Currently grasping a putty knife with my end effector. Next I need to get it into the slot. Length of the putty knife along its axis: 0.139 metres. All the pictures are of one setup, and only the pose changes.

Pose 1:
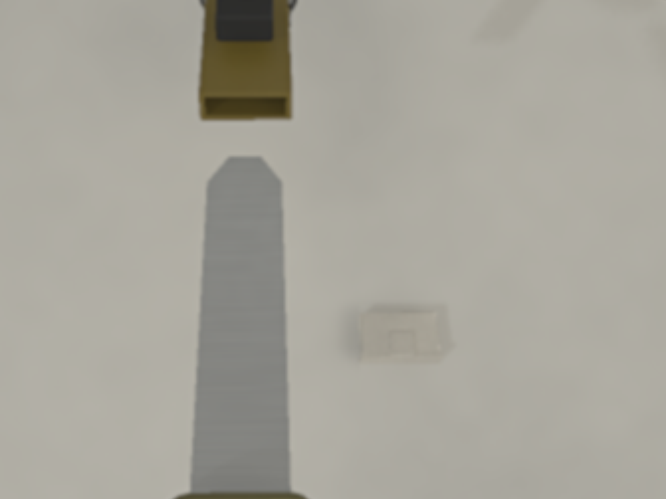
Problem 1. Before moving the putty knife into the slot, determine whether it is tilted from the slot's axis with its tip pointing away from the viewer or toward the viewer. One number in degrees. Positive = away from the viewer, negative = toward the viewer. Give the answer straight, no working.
0
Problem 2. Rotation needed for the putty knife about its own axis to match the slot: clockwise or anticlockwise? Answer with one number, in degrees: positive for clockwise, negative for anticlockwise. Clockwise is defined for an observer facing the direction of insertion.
0
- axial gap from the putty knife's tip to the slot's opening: 16.3 mm

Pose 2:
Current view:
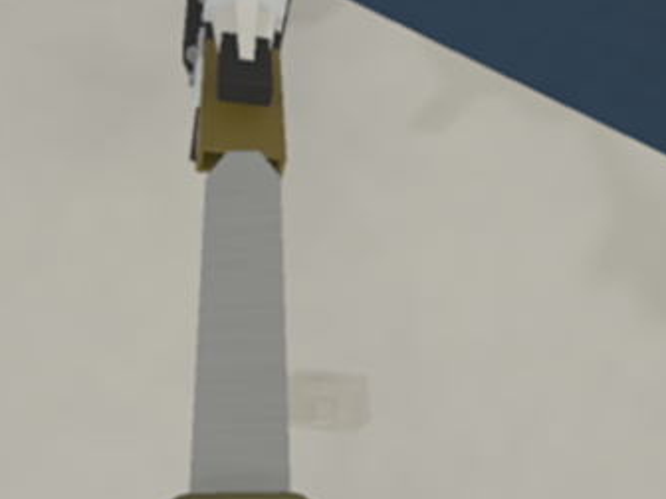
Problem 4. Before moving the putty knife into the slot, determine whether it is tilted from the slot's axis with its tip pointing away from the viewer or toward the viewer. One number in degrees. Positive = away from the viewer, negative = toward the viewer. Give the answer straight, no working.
-5
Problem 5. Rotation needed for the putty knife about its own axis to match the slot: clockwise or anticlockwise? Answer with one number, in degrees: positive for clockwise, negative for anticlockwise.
10
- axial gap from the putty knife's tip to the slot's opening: 15.5 mm

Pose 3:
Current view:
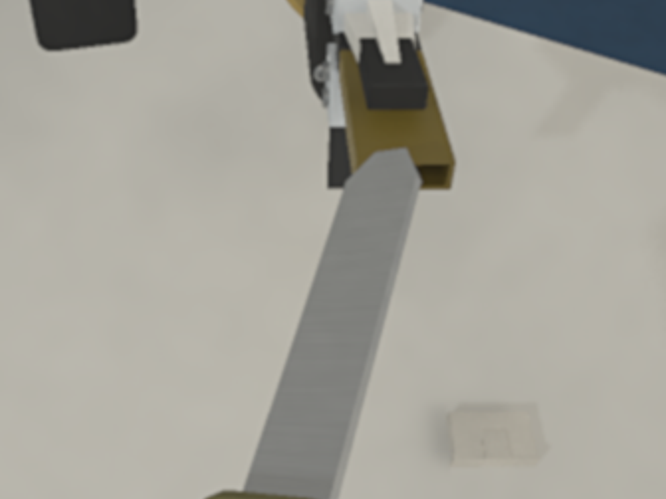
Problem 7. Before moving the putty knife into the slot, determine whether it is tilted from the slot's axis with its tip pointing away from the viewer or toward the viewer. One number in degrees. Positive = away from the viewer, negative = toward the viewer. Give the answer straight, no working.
-6
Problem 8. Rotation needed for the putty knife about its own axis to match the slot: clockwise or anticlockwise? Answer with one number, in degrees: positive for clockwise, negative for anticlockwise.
27
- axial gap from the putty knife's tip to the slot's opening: 3.2 mm

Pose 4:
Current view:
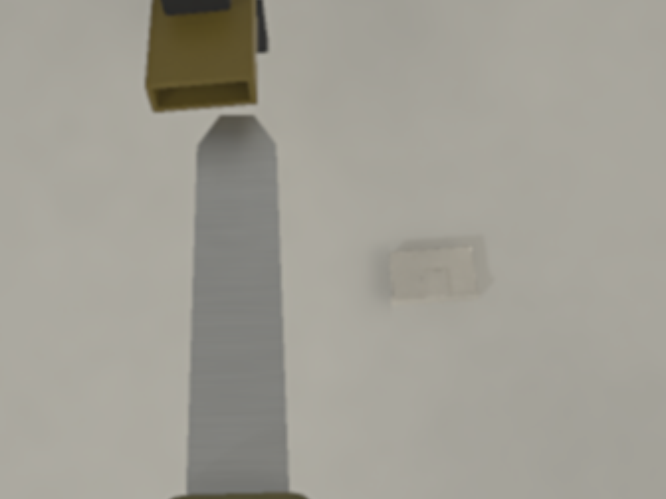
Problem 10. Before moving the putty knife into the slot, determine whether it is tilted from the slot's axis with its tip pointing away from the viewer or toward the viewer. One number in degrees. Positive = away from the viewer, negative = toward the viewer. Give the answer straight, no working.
0
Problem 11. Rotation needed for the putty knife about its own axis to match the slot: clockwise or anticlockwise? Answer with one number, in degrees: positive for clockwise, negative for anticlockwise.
-6
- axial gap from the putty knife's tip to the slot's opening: 0.2 mm

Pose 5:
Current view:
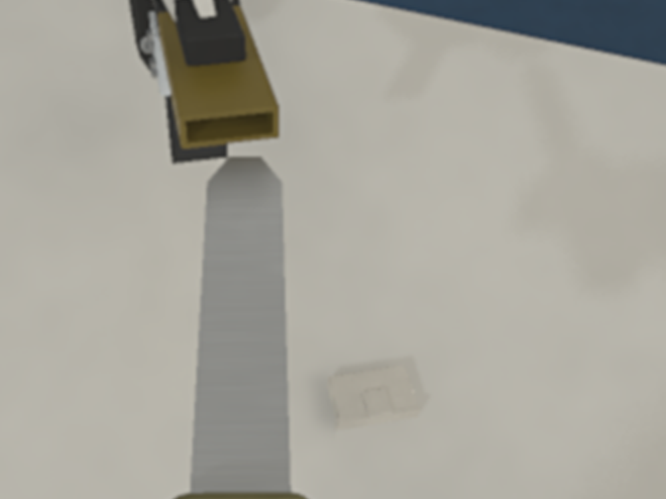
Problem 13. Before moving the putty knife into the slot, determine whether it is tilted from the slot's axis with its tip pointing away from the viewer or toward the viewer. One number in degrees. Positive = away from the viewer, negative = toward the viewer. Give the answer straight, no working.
-6
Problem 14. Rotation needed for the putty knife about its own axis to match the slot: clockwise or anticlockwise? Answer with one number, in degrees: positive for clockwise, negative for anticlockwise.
0
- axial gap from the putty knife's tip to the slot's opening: 2.5 mm

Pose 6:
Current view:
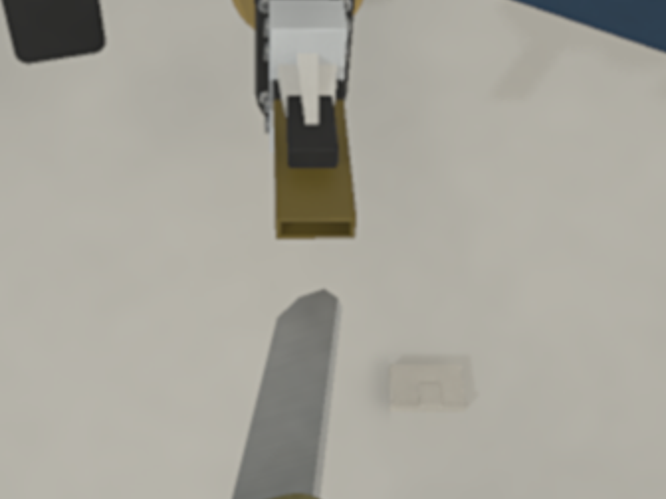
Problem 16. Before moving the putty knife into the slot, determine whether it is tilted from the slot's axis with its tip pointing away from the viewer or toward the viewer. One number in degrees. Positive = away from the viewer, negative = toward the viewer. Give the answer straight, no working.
24
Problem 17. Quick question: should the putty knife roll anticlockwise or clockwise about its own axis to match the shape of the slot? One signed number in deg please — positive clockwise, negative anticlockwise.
26
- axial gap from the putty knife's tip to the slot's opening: 22.2 mm

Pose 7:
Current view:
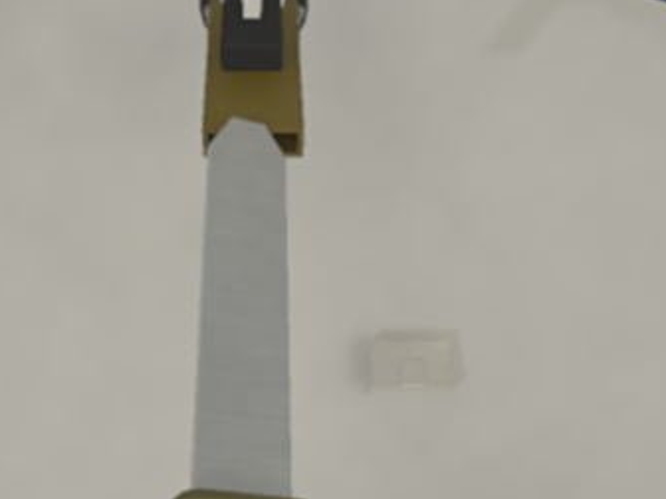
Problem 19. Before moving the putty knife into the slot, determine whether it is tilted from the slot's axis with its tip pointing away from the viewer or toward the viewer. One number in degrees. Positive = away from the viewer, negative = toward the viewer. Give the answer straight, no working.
-7
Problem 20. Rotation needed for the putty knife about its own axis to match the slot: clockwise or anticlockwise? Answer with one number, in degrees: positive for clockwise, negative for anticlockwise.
-19
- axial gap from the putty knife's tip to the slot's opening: 0.3 mm

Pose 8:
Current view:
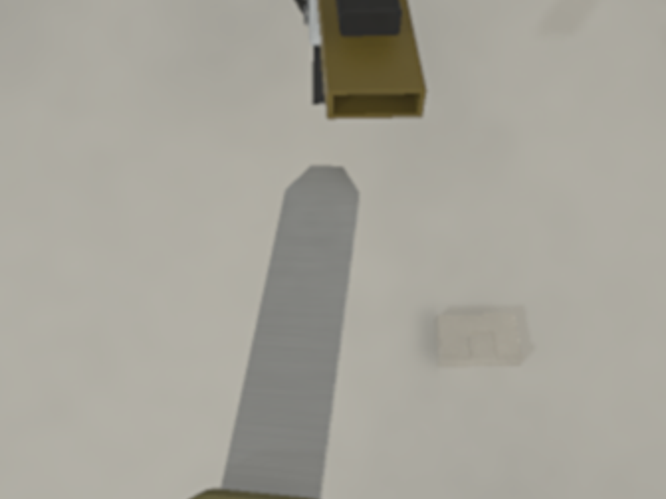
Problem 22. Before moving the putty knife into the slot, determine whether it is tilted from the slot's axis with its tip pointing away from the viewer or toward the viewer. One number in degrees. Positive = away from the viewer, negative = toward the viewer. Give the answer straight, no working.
3
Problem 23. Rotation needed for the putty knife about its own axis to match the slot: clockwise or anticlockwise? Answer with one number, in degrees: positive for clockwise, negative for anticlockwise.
6
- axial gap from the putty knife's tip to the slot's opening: 10.7 mm
